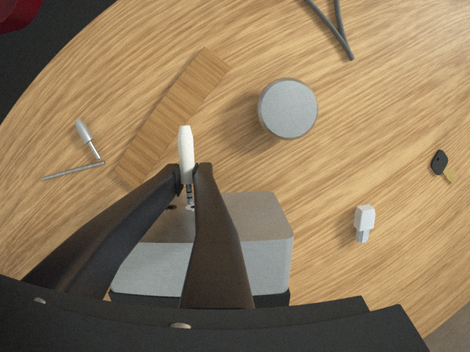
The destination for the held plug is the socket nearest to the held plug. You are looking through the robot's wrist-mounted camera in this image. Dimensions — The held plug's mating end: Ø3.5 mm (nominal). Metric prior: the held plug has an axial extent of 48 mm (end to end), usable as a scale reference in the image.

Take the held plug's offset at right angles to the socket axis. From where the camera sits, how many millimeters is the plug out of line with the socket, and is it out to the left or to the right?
2 mm, to the left

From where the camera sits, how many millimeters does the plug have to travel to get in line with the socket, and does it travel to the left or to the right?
2 mm, to the right

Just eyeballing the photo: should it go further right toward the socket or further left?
It should go further right.

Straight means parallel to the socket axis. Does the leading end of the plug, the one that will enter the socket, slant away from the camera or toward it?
toward

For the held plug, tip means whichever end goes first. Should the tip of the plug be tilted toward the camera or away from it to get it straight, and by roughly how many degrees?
Away from the camera, 3°
